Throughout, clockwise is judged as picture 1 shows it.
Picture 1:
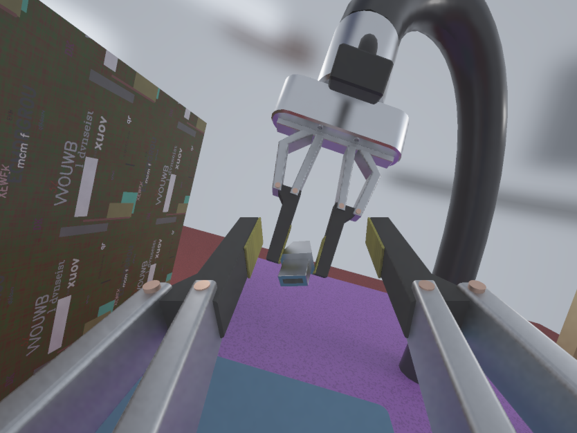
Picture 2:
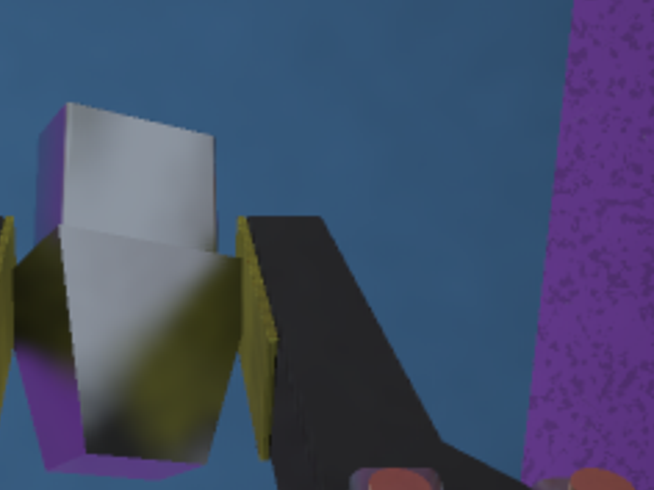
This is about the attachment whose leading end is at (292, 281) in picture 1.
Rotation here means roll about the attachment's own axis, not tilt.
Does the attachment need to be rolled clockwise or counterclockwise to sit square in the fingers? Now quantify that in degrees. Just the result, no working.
25.0° clockwise
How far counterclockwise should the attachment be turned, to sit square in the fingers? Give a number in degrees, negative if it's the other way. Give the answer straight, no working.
-25.0
